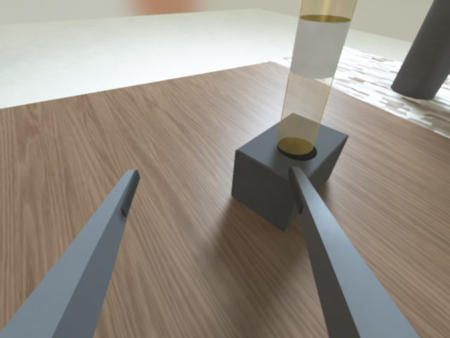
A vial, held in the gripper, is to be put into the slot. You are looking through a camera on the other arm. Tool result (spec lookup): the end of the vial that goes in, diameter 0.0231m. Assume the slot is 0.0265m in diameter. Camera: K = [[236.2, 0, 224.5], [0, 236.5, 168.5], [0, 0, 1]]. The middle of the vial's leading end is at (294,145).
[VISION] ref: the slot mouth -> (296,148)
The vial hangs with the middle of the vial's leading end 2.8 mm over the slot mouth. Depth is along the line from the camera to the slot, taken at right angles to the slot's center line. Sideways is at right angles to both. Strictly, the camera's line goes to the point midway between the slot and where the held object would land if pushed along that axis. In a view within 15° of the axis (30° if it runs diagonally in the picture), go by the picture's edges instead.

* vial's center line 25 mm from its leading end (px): (302,109)
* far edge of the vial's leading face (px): (296,137)
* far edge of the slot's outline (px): (299,138)
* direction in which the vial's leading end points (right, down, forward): [-0.01, 0.76, 0.65]
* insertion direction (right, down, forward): [-0.05, 0.75, 0.66]
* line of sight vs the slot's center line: 57°
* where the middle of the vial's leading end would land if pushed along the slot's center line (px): (293,148)
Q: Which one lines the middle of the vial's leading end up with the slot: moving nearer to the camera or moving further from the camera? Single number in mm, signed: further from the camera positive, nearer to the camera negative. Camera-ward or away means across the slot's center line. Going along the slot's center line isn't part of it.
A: 1.7
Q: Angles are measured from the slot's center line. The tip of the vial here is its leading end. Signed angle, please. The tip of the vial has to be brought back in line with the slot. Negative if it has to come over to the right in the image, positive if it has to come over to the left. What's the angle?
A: 3°
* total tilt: 3°
